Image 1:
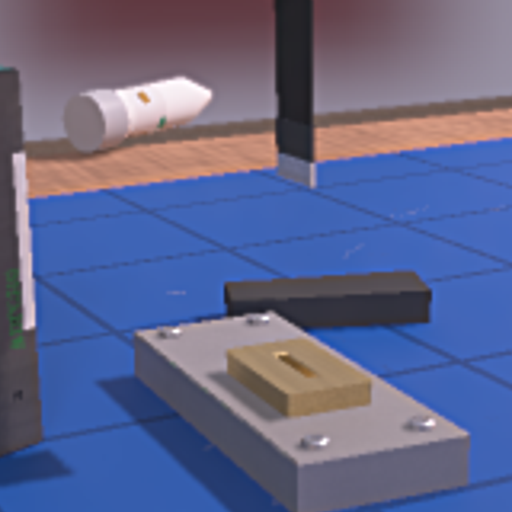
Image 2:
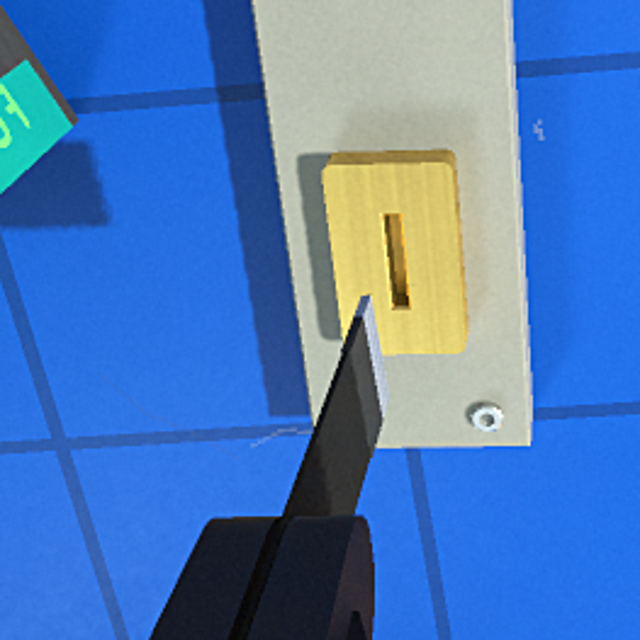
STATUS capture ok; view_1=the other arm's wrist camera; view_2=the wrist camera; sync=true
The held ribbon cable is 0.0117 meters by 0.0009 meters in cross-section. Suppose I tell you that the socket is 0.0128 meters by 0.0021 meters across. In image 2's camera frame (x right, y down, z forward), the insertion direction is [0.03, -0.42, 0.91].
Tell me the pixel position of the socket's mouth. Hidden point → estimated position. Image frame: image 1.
(296,364)
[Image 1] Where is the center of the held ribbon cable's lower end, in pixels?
(295,180)
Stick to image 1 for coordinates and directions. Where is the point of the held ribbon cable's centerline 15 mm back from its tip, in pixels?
(294,89)
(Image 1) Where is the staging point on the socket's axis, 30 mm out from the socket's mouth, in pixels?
(296,189)
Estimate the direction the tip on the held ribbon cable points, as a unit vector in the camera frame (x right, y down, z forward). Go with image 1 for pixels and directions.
[0.05, 0.93, 0.35]
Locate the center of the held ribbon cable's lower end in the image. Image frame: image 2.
(375,347)
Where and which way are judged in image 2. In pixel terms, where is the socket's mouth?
(396,262)
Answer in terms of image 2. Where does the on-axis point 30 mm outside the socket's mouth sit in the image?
(353,401)
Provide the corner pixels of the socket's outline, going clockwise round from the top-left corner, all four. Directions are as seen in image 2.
(382,215), (399,215), (409,308), (392,308)
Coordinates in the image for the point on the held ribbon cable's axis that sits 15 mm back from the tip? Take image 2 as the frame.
(346,438)
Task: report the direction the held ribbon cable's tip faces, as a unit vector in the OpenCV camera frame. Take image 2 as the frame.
[0.05, -0.42, 0.91]
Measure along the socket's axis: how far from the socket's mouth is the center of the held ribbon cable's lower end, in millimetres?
30.0 mm
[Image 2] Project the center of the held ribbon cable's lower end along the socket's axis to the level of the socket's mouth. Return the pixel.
(414,216)
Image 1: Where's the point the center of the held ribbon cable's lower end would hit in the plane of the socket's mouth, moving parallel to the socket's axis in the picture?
(296,352)
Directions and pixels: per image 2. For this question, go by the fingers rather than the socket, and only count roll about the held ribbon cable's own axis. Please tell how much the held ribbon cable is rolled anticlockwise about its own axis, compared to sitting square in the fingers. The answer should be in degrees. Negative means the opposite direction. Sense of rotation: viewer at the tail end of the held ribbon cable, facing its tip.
3.5
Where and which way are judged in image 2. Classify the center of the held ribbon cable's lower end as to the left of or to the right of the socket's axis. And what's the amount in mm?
0.5 mm right
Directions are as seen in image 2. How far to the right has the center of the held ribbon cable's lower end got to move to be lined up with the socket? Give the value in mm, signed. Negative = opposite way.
-0.5
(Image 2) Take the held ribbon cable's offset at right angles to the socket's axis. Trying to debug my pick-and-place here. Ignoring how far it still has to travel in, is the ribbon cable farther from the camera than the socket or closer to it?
Closer
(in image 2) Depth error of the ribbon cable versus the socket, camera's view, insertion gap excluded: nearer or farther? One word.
nearer
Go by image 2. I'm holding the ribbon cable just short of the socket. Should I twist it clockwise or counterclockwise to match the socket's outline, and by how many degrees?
Clockwise, 3.5 degrees.
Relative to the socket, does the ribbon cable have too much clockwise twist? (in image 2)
No.
